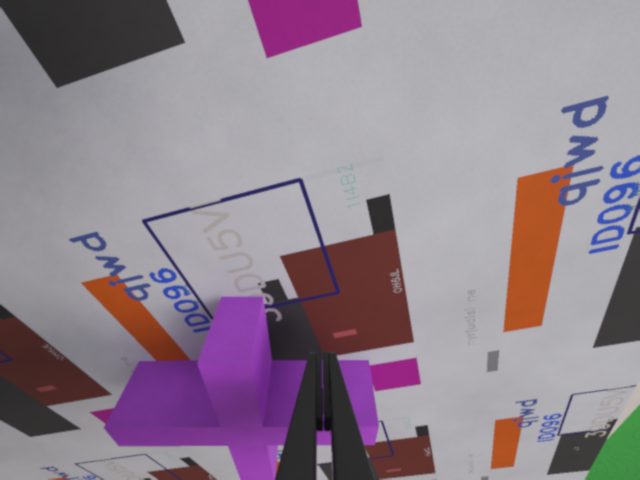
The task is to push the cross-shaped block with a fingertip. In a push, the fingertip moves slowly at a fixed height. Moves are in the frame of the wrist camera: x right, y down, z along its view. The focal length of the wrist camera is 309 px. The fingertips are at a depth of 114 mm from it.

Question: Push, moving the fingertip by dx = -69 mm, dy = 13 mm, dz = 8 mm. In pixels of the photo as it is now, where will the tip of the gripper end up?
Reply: (149, 382)

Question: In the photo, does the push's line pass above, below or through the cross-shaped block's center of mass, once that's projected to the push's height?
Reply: Above it

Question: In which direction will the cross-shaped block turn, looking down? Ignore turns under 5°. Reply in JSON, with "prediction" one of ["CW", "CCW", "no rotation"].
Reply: {"prediction": "CCW"}

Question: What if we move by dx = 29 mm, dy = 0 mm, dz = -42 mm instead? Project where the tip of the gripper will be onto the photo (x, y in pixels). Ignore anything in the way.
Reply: (449, 426)

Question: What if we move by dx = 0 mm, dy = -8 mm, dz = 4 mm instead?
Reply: (322, 334)

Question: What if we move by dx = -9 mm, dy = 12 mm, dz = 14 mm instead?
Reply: (300, 373)

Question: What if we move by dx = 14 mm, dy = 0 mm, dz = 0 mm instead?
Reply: (361, 358)

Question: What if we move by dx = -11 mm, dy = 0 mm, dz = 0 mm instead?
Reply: (292, 358)
